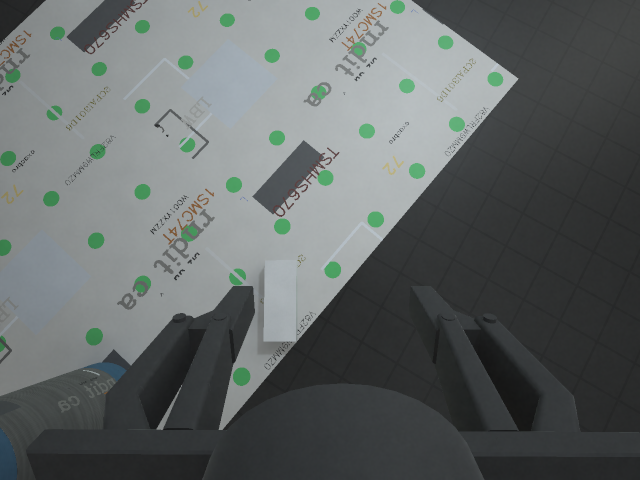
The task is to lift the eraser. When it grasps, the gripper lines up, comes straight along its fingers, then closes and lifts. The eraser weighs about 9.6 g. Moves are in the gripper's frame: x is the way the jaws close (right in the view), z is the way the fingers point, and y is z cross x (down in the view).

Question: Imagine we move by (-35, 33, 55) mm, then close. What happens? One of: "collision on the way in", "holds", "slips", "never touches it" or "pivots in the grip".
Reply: holds
